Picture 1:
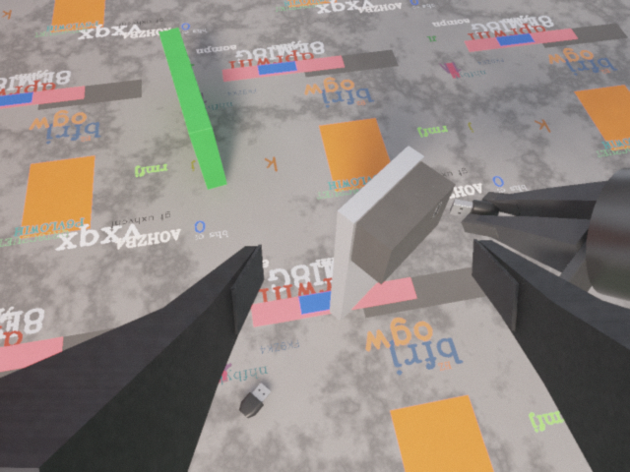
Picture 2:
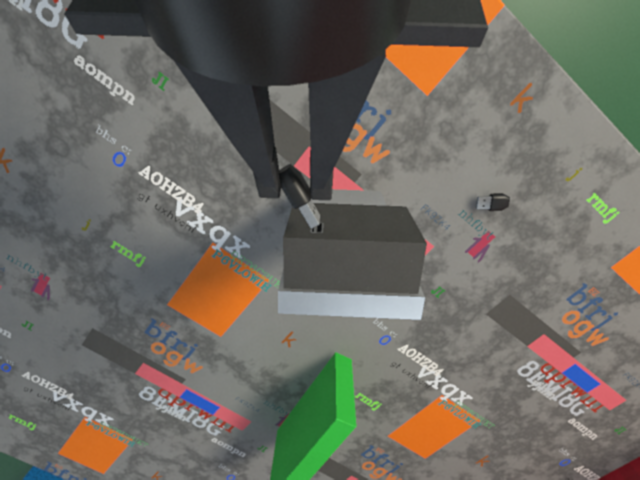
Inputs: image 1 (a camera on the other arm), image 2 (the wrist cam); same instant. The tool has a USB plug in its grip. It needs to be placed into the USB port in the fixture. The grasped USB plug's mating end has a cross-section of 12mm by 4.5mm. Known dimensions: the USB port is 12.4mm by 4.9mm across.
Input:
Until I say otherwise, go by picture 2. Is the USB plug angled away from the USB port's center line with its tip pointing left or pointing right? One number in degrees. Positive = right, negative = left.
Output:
30

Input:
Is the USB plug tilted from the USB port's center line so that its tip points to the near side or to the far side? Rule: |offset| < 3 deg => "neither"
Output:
neither

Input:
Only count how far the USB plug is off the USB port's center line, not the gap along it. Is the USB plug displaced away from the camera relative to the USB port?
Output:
No

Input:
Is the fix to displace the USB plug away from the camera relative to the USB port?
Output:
Yes

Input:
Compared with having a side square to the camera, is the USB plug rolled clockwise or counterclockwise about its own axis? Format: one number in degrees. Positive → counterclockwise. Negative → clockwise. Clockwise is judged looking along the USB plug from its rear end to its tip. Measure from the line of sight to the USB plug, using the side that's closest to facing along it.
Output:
-13

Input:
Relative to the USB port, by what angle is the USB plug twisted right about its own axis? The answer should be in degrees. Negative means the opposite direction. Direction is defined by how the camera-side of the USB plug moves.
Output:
0
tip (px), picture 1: (451, 206)
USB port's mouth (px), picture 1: (437, 210)
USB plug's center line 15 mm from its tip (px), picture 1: (474, 210)
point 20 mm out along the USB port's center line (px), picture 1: (461, 227)
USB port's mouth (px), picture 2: (317, 227)
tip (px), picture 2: (315, 221)
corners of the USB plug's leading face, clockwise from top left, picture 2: (312, 219), (320, 215), (319, 224), (311, 228)
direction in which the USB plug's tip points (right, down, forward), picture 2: [0.48, 0.80, 0.36]
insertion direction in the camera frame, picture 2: [-0.03, 0.91, 0.42]
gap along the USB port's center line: 8.2 mm
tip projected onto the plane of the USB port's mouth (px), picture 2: (315, 237)
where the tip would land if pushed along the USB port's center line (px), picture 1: (441, 199)

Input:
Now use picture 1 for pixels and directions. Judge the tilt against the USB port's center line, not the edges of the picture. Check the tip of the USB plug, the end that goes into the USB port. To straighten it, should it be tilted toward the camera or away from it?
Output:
Away from it
